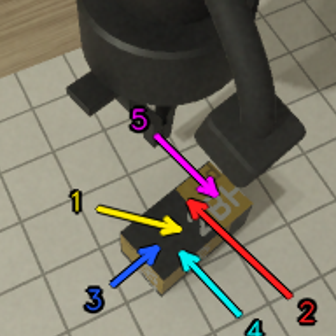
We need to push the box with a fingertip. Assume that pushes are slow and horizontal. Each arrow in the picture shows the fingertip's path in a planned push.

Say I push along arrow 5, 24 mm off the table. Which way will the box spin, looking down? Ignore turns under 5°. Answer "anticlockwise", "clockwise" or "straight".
clockwise
